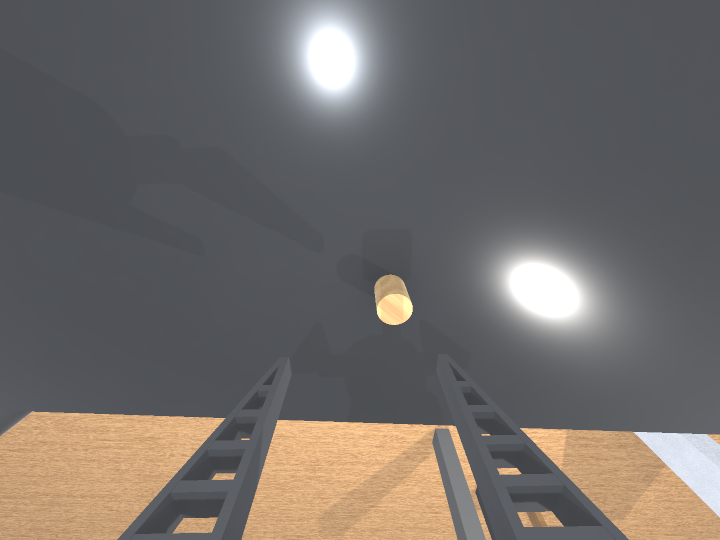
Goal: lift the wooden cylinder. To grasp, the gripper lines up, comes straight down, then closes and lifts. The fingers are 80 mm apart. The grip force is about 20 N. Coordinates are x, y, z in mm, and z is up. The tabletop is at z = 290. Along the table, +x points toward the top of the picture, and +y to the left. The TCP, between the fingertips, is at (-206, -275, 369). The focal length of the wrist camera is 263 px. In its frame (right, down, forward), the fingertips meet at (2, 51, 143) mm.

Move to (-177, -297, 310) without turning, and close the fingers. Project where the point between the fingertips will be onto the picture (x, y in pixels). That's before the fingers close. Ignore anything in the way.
(393, 273)

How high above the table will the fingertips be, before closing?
20 mm

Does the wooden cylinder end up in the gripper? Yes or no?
No

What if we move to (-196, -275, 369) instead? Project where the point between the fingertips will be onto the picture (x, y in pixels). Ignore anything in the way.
(363, 349)

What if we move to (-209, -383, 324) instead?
(515, 321)

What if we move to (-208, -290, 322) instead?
(383, 320)

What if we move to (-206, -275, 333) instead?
(362, 325)
